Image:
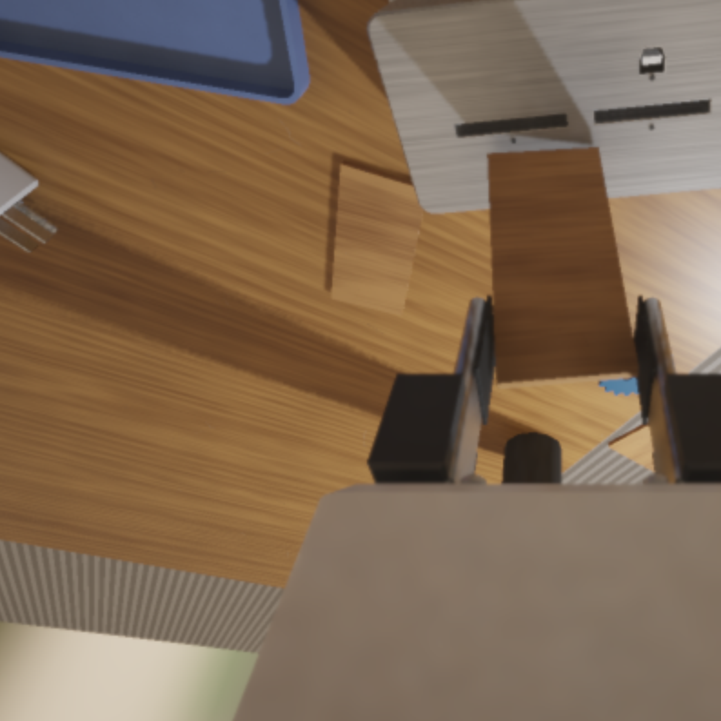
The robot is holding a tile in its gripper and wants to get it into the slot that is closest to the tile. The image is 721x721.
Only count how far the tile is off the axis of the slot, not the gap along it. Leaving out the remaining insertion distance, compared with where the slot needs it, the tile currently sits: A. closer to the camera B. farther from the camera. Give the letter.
B

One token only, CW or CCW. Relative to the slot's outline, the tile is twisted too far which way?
CW

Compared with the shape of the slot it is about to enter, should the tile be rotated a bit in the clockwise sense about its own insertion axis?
No

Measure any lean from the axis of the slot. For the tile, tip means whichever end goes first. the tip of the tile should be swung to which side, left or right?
right

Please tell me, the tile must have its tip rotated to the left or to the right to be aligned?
To the right.

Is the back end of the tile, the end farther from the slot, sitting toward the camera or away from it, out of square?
Away from it

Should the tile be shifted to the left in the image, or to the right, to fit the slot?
It should be shifted to the left.

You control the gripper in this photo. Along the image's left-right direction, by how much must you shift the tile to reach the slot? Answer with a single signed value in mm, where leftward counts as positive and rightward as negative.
+13.1 mm
